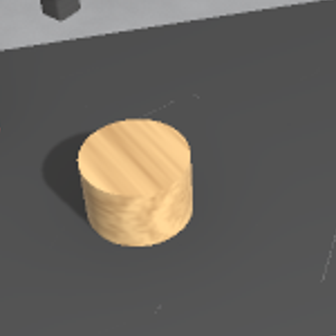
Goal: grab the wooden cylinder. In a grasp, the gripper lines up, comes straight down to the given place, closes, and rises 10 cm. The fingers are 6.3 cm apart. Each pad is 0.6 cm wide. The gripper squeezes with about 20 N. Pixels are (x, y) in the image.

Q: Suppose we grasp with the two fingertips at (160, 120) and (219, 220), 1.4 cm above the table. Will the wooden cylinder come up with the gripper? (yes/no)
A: no
